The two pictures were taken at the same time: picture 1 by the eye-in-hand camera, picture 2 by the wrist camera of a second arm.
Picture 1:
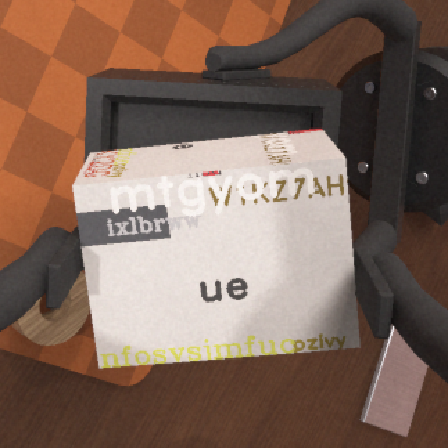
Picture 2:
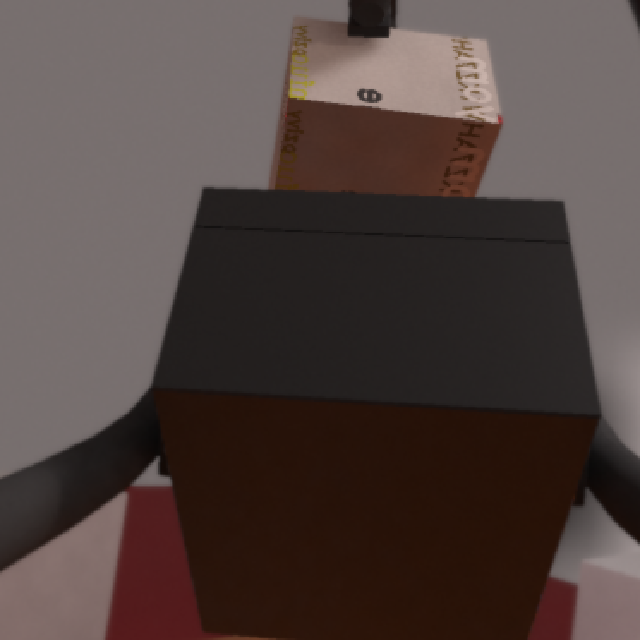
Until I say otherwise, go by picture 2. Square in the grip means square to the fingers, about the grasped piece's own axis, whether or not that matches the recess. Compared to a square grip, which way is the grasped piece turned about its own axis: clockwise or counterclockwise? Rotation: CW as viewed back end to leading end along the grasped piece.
counterclockwise
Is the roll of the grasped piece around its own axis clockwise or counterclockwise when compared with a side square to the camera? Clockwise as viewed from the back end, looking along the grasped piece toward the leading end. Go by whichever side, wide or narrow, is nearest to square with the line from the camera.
counterclockwise
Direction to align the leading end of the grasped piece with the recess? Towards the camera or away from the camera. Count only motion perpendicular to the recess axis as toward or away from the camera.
away
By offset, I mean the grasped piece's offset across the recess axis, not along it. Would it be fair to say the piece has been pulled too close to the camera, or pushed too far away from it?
pulled
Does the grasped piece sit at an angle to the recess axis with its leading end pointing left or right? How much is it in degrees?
right, 3 degrees
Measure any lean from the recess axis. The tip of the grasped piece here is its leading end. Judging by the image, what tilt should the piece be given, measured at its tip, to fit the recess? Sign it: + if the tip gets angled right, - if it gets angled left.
-3°
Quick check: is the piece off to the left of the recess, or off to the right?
It's off to the left.
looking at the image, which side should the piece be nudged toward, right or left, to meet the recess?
right
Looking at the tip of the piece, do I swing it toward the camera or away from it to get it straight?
Toward
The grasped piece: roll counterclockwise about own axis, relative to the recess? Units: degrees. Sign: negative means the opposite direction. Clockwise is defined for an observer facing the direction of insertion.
9
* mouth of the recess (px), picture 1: (206, 183)
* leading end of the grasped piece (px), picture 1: (213, 222)
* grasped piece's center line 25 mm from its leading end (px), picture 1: (217, 266)
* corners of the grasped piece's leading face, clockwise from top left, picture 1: (90, 152), (321, 128), (335, 291), (112, 310)
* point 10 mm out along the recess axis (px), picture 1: (205, 192)
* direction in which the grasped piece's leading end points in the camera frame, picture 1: [0.07, -0.19, 0.98]
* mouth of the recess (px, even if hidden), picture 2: (372, 341)
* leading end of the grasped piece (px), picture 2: (369, 214)
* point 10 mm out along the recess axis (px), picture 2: (374, 299)
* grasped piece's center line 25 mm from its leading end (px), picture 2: (366, 131)
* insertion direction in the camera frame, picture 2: [-0.11, 0.68, -0.72]
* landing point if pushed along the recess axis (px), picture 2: (362, 330)
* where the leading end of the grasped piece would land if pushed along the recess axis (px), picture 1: (216, 191)
